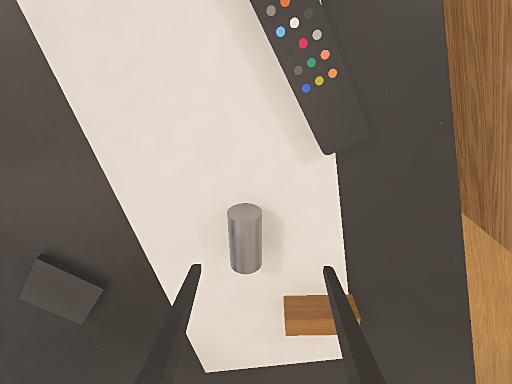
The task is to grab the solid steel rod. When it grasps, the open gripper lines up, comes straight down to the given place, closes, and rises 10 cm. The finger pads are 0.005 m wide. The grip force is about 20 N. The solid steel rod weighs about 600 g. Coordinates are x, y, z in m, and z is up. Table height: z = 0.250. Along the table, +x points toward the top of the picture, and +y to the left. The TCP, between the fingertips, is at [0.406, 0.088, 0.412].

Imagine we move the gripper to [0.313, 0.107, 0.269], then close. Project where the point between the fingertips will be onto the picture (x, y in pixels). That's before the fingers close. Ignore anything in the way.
[245, 240]

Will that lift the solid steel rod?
Yes.

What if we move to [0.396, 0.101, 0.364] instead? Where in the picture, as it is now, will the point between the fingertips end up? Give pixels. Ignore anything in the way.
[244, 228]

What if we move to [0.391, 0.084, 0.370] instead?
[267, 240]
